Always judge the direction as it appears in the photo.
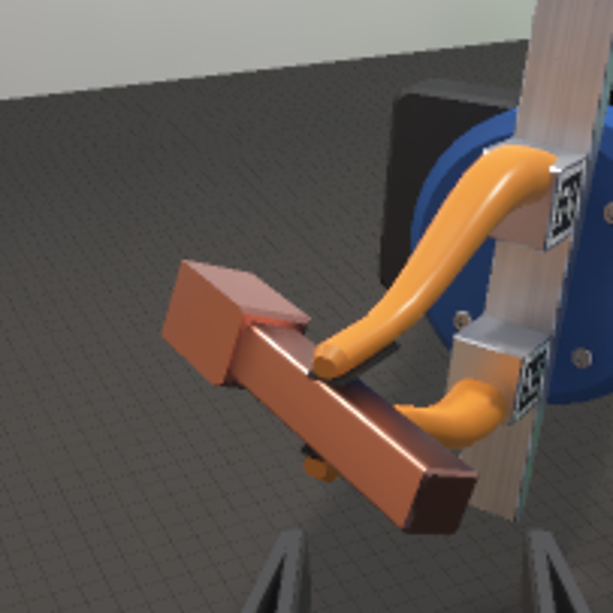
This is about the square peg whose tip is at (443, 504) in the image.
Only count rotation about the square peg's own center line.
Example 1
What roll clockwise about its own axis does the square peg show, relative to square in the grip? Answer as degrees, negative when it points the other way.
+15

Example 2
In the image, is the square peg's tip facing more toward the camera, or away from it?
toward

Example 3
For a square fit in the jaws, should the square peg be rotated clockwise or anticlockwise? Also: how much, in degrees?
15 deg anticlockwise
